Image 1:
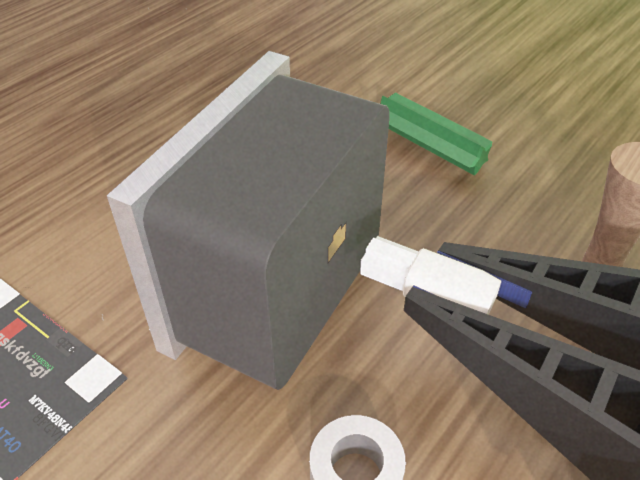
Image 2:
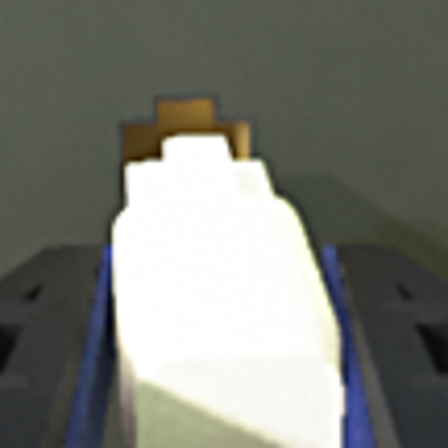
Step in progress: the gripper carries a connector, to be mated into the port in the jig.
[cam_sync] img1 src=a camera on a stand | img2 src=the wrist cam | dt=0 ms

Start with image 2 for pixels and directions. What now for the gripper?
It's lined up and straight, so push it straight in.
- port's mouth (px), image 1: [336, 242]
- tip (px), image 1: [368, 254]
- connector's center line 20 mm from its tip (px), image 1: [427, 277]
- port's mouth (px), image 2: [187, 157]
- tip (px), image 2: [194, 197]
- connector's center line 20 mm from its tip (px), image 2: [212, 290]
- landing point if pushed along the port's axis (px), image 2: [186, 157]
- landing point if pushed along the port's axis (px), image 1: [336, 242]
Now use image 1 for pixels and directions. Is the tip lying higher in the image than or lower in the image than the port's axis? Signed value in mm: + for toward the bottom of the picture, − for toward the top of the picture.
0.0
